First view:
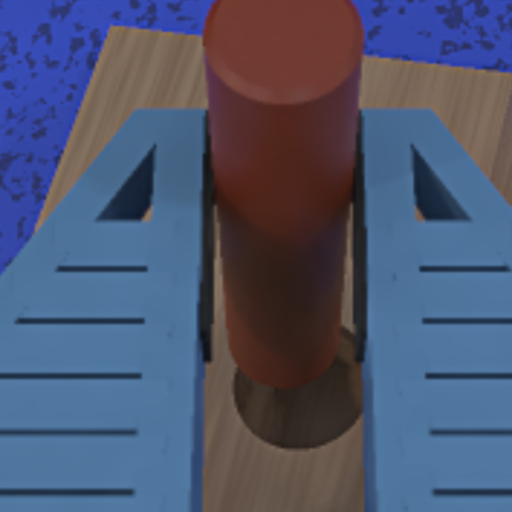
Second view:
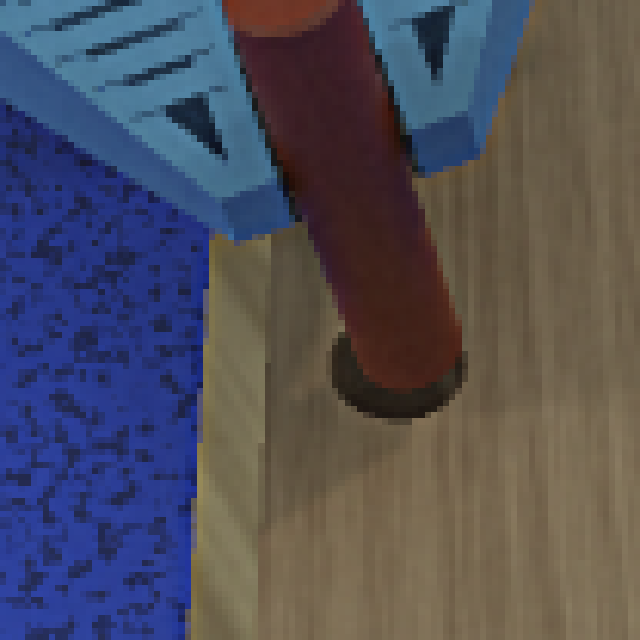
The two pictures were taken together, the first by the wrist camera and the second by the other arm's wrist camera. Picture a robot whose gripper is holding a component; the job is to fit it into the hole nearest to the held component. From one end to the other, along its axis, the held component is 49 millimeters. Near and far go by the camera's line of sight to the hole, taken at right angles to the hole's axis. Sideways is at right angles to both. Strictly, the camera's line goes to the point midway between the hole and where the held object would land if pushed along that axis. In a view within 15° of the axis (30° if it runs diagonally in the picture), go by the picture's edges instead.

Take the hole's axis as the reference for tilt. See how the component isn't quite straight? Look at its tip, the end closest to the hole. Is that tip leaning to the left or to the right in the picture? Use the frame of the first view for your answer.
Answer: Left

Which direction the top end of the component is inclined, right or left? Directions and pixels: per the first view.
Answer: It is inclined to the right.

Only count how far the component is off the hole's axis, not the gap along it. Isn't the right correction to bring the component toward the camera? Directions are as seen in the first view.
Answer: Yes

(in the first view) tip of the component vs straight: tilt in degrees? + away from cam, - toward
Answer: +6°

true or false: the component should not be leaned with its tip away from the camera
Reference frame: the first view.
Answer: true

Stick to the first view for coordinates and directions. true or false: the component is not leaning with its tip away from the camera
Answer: false
